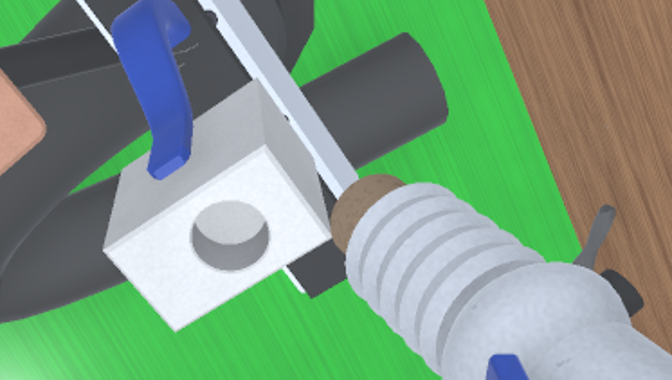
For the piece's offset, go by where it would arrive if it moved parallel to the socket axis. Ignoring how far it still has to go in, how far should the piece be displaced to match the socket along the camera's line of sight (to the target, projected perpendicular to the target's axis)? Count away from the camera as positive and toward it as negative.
+11.0 mm

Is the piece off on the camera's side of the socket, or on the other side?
the camera's side

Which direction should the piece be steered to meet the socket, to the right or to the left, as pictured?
It should be steered to the left.

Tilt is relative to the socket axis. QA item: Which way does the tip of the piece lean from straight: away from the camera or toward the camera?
The tip leans 5° toward the camera.

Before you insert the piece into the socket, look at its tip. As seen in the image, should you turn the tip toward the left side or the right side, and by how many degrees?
The right side, 20 degrees
